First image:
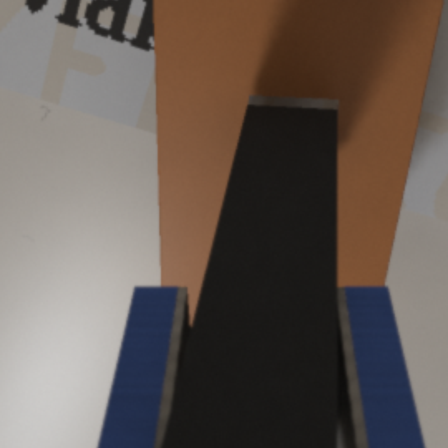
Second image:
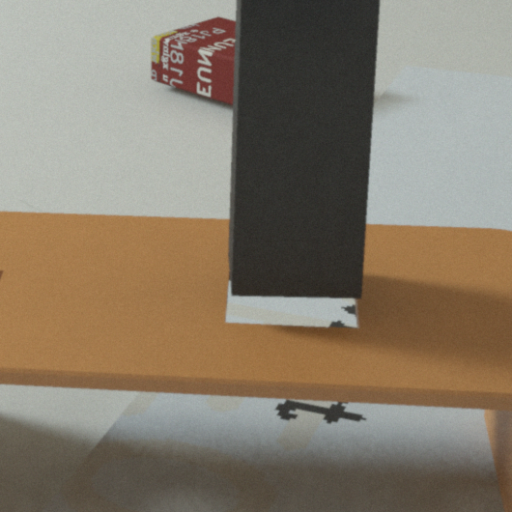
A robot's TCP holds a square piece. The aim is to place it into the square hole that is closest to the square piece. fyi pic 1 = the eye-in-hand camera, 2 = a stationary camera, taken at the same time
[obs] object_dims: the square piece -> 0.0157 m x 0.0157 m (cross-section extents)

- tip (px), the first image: [291, 144]
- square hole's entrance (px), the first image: [291, 136]
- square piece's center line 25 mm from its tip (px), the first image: [280, 240]
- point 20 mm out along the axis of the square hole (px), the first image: [296, 206]
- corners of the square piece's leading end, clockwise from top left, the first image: [247, 104], [338, 109], [333, 183], [248, 177]
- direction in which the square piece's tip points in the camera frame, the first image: [0.11, -0.48, 0.87]
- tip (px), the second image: [292, 276]
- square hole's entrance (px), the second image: [291, 296]
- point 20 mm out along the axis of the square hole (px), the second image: [299, 148]
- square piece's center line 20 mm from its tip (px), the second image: [299, 122]
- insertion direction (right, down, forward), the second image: [0.03, 0.90, 0.43]
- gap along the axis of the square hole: 2.8 mm
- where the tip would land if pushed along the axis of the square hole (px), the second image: [291, 295]
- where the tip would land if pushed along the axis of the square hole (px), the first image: [290, 136]
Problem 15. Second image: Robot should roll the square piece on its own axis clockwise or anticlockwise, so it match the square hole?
clockwise
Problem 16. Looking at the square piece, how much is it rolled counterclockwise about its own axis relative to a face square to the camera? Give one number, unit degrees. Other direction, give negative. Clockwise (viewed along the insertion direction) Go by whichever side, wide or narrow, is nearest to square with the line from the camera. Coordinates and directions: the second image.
4
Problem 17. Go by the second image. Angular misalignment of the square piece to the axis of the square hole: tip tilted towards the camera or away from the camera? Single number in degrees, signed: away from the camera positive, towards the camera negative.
-6
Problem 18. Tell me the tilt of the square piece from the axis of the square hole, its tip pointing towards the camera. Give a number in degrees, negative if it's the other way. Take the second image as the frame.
6
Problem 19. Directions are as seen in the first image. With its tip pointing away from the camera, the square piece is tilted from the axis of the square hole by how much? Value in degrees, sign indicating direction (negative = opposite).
1
